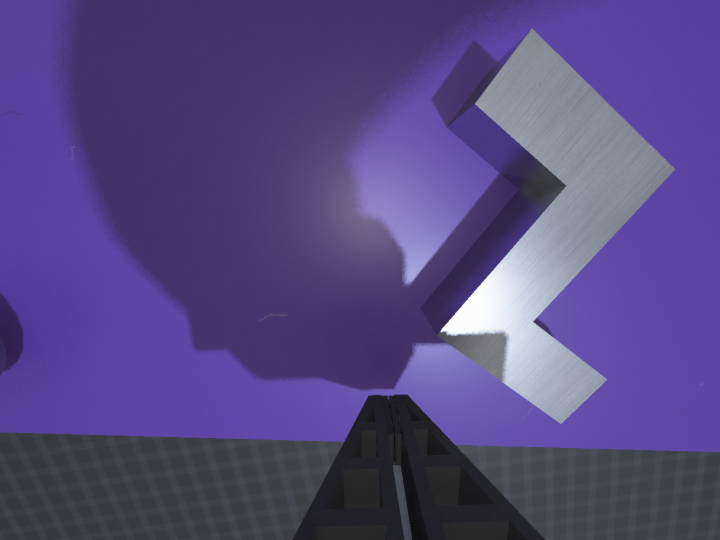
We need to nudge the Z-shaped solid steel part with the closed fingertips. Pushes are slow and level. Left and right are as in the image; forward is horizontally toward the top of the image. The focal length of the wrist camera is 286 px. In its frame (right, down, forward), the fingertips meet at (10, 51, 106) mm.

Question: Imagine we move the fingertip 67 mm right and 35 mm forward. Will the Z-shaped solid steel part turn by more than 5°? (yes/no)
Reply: yes
